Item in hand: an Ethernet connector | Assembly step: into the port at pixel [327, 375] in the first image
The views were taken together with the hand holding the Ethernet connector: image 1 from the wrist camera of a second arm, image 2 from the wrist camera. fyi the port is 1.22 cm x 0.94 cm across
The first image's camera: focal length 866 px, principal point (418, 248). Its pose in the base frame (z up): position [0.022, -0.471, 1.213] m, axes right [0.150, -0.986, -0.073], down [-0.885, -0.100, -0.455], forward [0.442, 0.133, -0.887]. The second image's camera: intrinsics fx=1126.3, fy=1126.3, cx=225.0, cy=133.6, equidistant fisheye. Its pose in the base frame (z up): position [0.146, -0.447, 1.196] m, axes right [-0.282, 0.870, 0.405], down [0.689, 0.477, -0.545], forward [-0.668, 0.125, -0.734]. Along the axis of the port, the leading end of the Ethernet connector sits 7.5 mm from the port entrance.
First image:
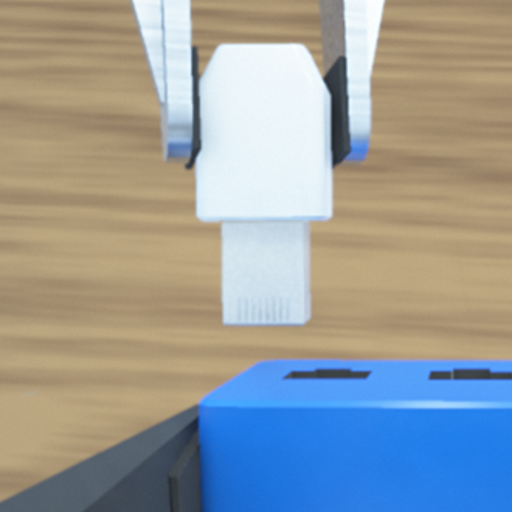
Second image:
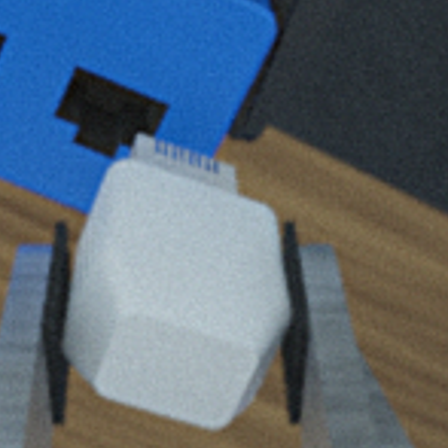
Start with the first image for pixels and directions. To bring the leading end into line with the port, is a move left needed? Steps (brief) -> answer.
Leading end at (267, 322), port at (327, 375)
Gap along the axis ≈ 7.5 mm
Pushed straight in, it lands at (268, 373)
Its miss has a component of 59.2 px left
Scale that way ≈ 6.9 px/mm
Offset = 59.2 / 6.9 = 8.6 mm
Final answer: No

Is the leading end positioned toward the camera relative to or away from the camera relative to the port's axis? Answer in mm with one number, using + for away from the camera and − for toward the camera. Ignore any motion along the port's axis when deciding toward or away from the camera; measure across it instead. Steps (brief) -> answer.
The first image: leading end at (267, 322), port at (327, 375)
The second image: leading end at (176, 174), port at (111, 110)
Let g be the gap along the axis, d the offset away from the first image's camera, and s the offset to the right in the first image
s ≈ -8.6 mm
In the first image it looks 7.9 mm out along the axis: 0.99 g + 0.17 d + 0.01 s = 7.9
In the second image it looks 6.2 mm out along the axis: 0.37 g + 0.93 d - 0.06 s = 6.2
Solving: g = 7.5 mm, d = 3.1 mm
Final answer: 3.1
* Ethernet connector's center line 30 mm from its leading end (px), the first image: (265, 117)
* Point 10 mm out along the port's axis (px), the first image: (326, 306)
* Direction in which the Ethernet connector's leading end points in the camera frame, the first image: [0.00, 1.00, 0.03]
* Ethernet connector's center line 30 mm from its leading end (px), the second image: (175, 312)
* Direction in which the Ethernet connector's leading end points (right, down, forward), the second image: [-0.04, -0.38, 0.92]
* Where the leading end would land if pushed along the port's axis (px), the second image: (176, 147)

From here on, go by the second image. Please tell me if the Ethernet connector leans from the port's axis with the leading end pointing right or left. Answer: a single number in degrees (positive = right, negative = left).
0

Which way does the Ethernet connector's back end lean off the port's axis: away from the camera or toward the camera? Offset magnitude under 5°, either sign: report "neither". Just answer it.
neither
